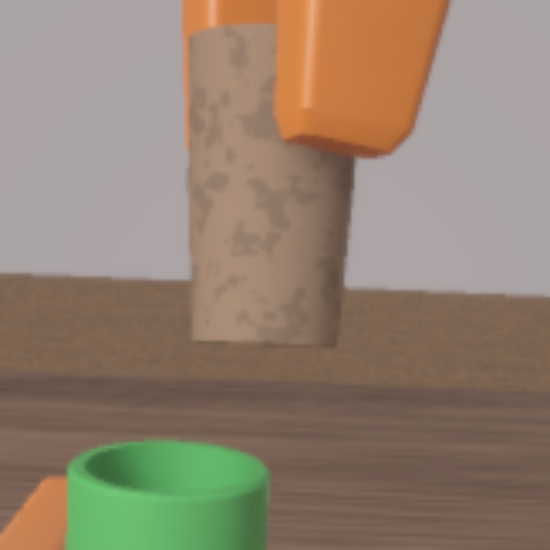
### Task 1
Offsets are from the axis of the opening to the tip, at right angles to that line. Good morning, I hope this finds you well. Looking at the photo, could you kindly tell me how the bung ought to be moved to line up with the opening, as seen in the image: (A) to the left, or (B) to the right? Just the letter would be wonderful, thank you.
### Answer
A
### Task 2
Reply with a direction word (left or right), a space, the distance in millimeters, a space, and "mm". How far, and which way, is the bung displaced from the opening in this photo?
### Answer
right 8 mm
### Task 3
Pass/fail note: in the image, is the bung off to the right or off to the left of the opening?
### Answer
Off to the right
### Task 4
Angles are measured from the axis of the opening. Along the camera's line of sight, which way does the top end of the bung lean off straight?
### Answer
Away from the camera
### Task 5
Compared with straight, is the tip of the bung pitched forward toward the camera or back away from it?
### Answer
The tip is pitched forward toward the camera.
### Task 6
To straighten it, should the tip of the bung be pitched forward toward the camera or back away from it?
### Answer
The tip should be pitched back away from the camera.
